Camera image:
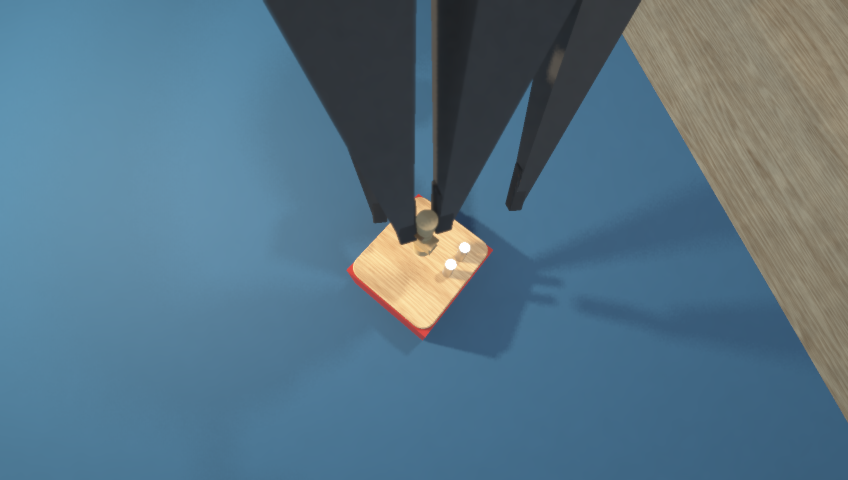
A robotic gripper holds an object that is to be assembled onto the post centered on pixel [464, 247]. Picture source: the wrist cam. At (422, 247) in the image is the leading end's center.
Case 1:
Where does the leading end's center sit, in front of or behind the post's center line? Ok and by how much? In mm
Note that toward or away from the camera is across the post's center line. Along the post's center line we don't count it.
18.9 mm in front

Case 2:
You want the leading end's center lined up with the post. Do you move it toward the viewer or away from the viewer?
away

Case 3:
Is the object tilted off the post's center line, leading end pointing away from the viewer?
yes

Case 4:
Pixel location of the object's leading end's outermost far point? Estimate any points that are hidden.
(425, 238)

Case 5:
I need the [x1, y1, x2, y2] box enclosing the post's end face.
[459, 242, 470, 252]

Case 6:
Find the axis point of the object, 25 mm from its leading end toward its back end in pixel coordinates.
(424, 237)

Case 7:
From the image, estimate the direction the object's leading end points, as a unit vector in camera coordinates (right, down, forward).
[-0.04, 0.23, 0.97]

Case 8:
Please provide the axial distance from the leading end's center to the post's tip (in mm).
26.6

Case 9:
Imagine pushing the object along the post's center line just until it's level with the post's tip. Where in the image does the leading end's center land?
(420, 259)
